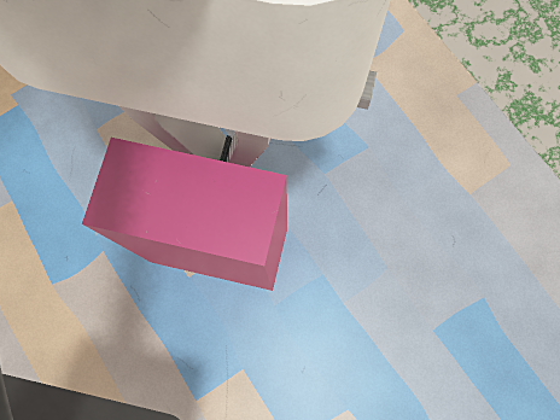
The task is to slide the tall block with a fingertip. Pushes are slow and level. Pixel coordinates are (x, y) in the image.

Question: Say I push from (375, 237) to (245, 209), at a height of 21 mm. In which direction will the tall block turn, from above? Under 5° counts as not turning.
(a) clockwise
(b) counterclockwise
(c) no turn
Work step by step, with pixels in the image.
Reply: In the image, it goes mostly left.
The center of mass is at (205, 227). Projected to the push's height, it's at (212, 236).
The push's line passes above the center of mass.
Pushing left, above the center of mass, turns it counterclockwise.
Answer: b
